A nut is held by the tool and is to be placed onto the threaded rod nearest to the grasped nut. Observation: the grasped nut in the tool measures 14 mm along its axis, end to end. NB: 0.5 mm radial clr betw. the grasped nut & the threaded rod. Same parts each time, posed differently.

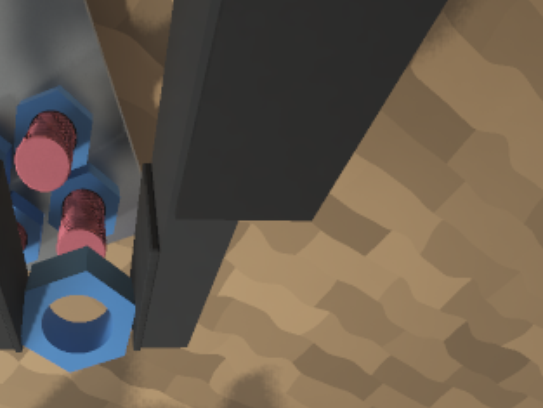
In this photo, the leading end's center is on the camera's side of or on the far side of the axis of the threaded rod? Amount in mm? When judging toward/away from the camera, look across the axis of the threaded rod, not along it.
0.0 mm
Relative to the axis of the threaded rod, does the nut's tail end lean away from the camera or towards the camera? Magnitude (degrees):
0°
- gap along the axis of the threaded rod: 26.5 mm

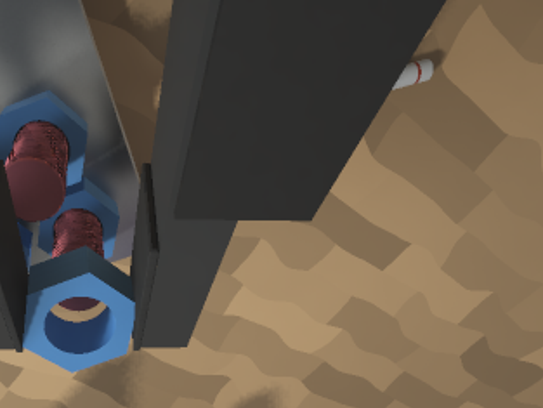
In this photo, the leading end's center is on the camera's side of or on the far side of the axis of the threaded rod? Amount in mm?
0.1 mm to the far side
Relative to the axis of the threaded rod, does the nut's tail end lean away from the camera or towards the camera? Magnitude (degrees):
0°
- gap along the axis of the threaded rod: 3.4 mm

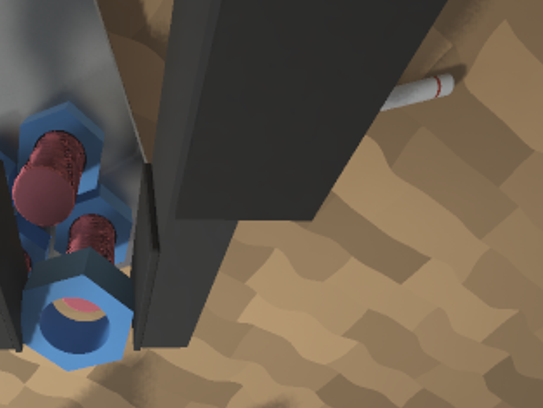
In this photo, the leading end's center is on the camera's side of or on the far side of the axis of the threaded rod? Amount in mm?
3.4 mm to the camera's side
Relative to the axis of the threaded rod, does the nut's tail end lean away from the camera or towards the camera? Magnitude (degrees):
2° away
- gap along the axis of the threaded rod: 8.2 mm
